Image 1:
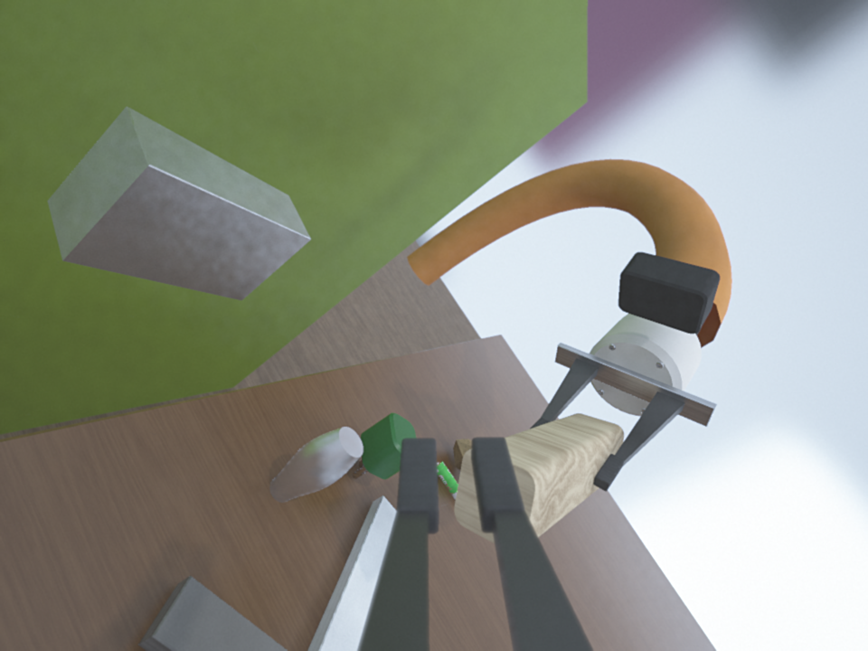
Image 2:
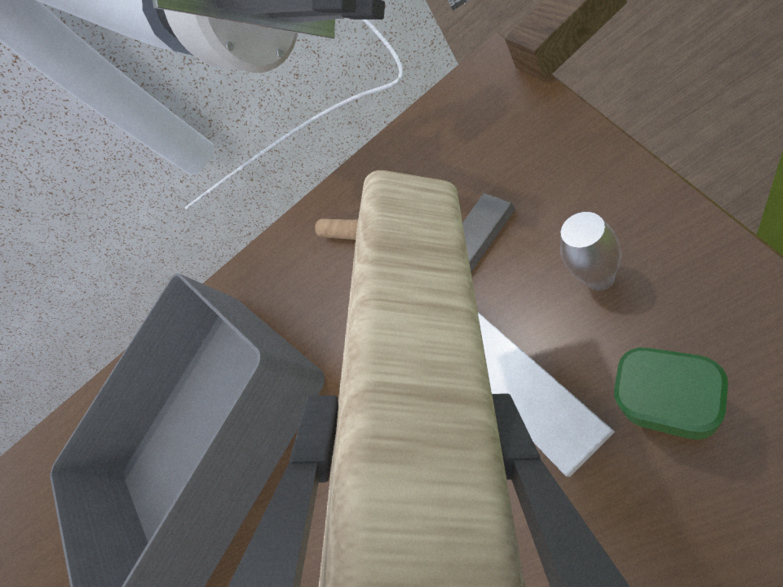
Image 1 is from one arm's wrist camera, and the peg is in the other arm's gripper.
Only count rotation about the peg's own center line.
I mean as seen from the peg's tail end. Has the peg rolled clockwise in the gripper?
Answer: Yes

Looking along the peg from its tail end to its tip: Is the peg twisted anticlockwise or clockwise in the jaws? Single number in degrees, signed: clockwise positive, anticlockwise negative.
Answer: 10

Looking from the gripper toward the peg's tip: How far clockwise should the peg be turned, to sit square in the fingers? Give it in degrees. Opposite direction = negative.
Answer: -10

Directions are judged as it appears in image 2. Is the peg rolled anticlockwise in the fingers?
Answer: No

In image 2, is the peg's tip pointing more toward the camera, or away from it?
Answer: Away
